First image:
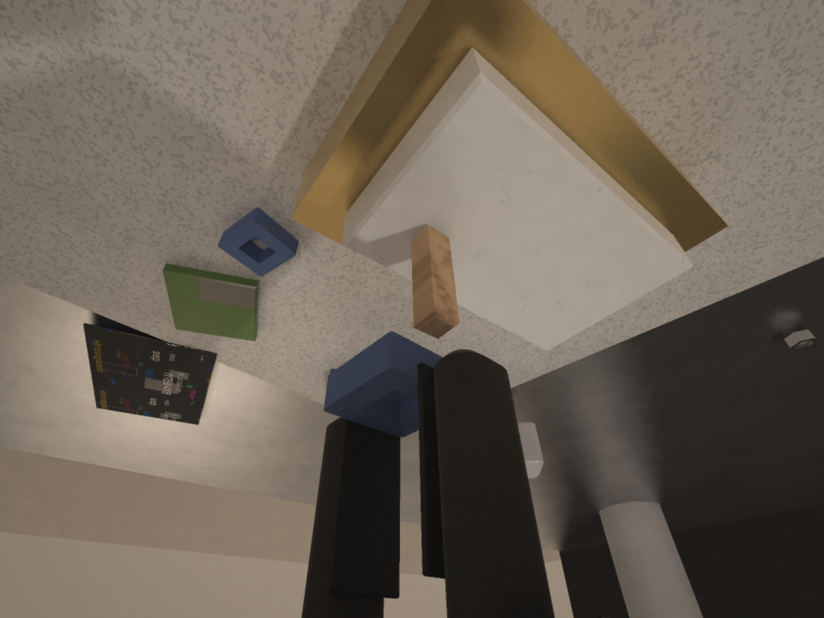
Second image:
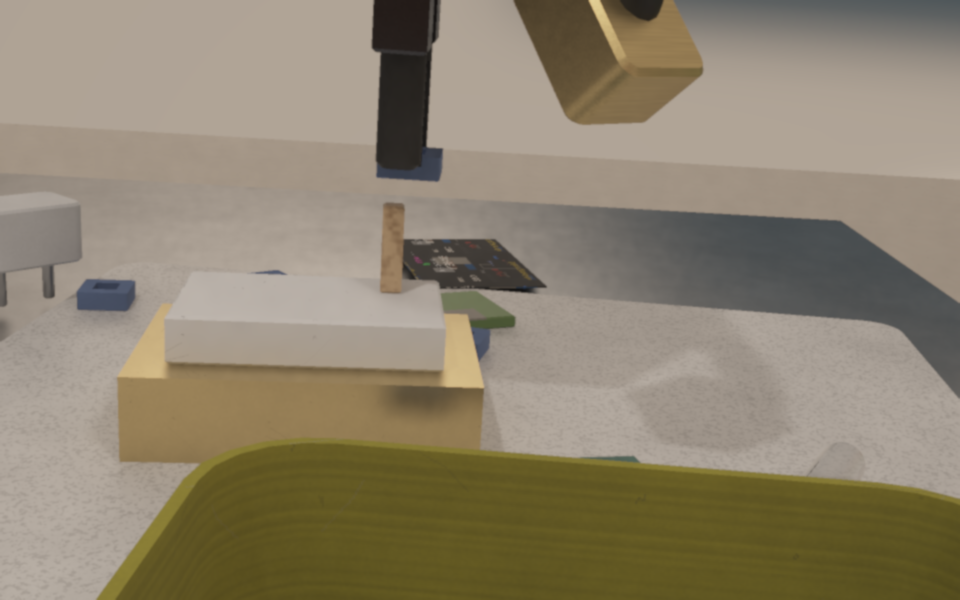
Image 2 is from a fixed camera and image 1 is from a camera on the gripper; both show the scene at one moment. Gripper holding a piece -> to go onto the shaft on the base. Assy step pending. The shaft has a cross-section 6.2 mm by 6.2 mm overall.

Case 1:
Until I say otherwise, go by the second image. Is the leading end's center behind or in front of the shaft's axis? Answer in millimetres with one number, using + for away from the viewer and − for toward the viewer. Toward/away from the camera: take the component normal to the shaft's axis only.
6.7
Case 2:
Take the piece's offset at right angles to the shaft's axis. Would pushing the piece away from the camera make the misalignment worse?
Yes
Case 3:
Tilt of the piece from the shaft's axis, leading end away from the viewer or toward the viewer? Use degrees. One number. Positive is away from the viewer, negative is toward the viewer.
0
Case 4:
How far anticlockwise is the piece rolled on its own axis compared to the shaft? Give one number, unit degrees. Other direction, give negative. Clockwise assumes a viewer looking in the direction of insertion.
-5
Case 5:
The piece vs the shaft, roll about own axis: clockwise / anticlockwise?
Clockwise
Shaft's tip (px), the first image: (436, 328)
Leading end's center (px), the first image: (397, 372)
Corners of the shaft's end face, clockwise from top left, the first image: (418, 330), (434, 317), (454, 326), (438, 338)
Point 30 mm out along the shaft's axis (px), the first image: (448, 497)
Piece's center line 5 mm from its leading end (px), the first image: (397, 397)
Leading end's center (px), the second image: (409, 174)
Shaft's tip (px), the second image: (394, 204)
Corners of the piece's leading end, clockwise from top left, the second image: (381, 167), (442, 171), (439, 182), (375, 178)
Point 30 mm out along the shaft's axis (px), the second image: (398, 100)
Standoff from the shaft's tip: 7.8 mm
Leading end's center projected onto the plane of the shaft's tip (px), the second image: (408, 200)
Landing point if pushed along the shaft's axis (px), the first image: (397, 337)
